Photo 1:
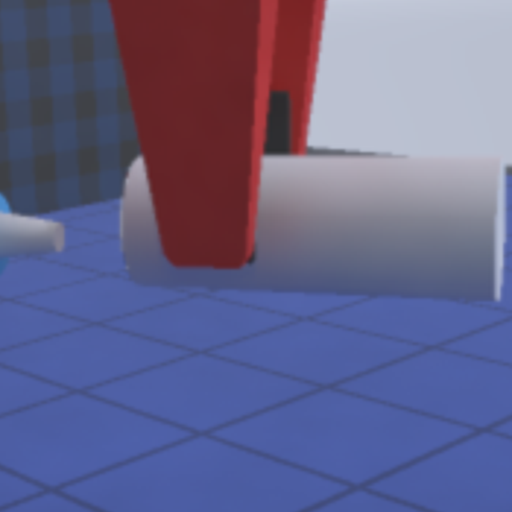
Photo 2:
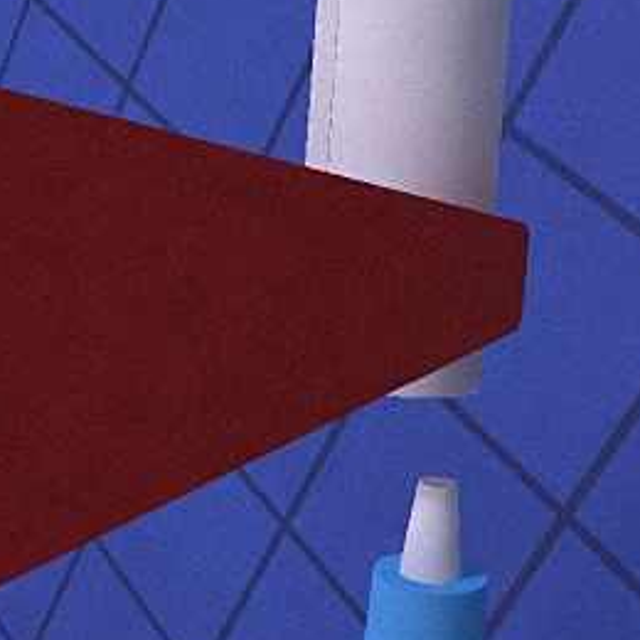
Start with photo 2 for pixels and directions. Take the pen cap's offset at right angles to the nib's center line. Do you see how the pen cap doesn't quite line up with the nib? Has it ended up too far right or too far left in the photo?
It's ended up too far left.
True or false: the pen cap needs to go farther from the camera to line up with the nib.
False
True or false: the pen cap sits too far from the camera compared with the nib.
True
